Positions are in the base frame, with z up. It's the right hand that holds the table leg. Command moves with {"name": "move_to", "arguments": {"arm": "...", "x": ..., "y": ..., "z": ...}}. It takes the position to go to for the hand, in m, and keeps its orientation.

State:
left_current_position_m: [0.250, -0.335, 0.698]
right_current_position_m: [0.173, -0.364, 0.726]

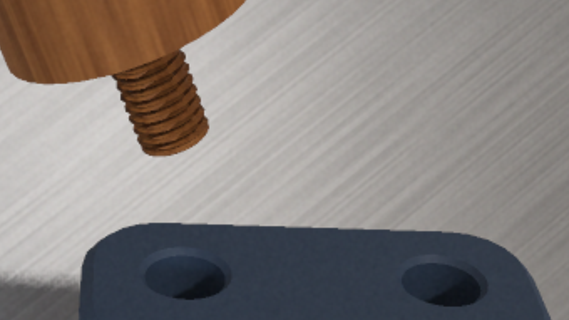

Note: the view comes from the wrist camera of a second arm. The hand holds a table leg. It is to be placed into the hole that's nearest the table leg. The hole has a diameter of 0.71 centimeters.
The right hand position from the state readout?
[0.173, -0.364, 0.726]
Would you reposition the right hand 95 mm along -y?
{"name": "move_to", "arguments": {"arm": "right", "x": 0.173, "y": -0.459, "z": 0.726}}
